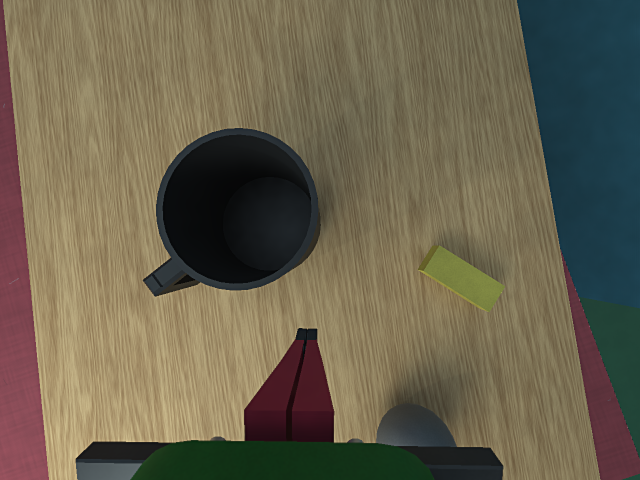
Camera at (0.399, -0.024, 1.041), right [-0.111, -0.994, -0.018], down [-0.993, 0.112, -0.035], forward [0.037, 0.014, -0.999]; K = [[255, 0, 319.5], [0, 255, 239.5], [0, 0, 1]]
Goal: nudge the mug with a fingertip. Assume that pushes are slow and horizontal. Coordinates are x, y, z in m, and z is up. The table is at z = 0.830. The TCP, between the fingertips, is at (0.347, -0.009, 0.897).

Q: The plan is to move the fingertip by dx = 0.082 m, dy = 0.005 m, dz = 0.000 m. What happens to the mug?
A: It slides, and turns counterclockwise by about 40° (seen from above).
